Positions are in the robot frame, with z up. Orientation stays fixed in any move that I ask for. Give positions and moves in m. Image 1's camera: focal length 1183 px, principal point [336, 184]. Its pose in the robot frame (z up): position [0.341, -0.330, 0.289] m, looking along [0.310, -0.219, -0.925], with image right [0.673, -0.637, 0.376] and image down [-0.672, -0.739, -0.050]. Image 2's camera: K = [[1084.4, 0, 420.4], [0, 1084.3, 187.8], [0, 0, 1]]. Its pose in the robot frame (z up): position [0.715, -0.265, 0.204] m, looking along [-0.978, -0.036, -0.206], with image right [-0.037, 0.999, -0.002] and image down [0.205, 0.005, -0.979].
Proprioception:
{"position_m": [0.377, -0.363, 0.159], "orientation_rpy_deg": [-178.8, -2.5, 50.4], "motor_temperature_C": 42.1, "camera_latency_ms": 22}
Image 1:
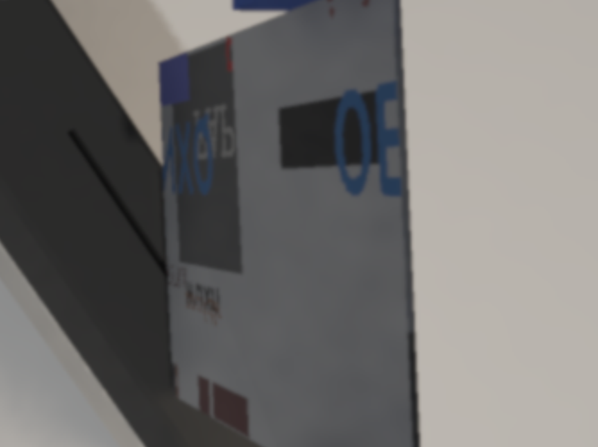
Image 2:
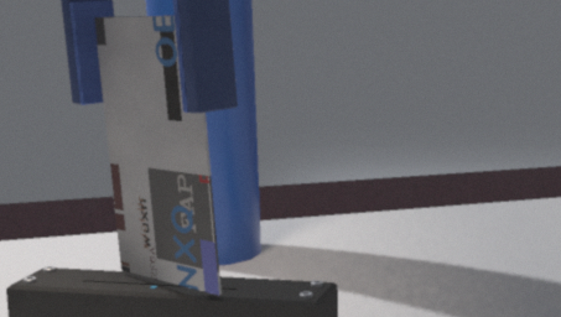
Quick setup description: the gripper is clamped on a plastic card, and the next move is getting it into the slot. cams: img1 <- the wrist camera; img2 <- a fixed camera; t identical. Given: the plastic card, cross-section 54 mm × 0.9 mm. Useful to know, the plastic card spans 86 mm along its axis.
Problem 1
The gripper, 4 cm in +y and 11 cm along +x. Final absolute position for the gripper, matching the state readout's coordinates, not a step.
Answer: [0.487, -0.323, 0.159]

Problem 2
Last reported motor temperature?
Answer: 42.1 C
